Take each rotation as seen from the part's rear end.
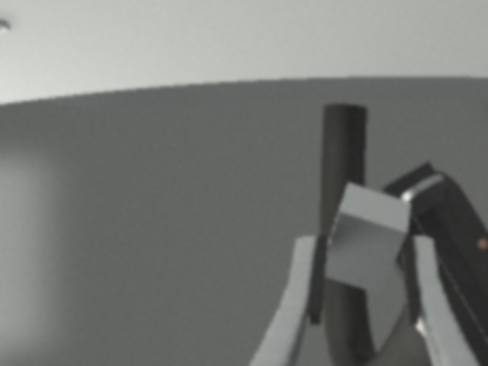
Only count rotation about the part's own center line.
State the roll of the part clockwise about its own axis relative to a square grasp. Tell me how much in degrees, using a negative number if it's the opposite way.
17

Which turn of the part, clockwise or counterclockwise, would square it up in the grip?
Counterclockwise
